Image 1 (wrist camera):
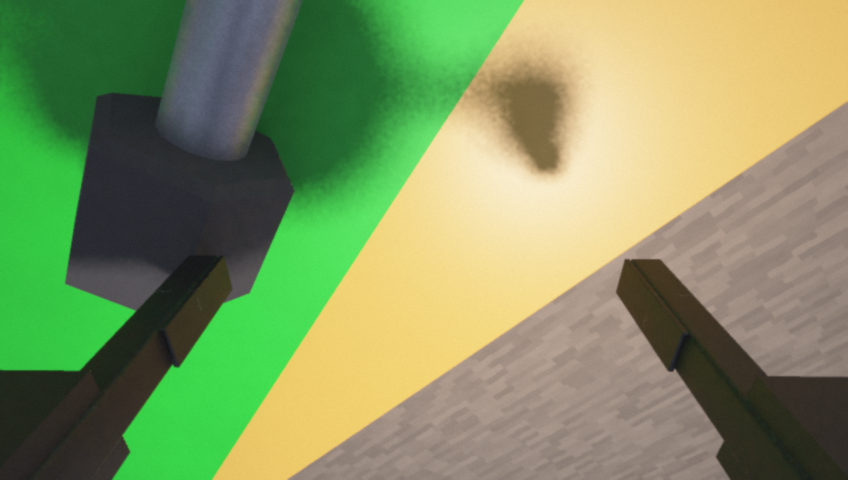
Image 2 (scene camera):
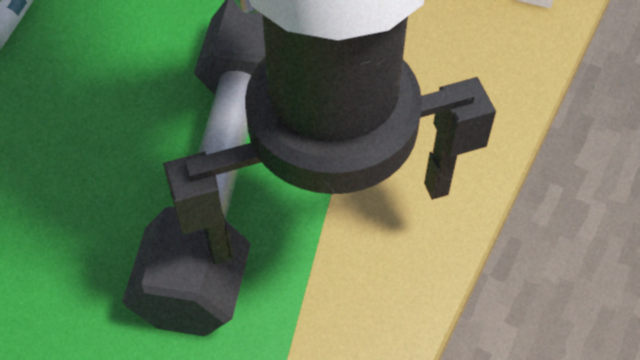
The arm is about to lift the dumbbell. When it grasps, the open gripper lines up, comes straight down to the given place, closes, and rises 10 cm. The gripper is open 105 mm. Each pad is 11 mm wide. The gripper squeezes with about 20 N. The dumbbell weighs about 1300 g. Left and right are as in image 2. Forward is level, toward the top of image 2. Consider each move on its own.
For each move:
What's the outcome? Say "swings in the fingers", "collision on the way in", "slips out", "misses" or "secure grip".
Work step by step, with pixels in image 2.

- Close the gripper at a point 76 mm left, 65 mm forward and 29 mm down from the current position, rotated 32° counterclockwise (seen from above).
Open fingertips: (129, 208) and (256, 89)
Their height above the table: 20 mm
Way in: a finger hits the dumbbell at (247, 53).
Answer: collision on the way in

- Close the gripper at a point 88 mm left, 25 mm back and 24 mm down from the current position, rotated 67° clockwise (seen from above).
Open fingertips: (100, 219) and (223, 359)
Their height above the table: 26 mm
Way in: clear.
The fingers overlap it by 24 mm from their tips.
They meet a corner or a slope.
That's too steep for friction to hold.
Answer: slips out
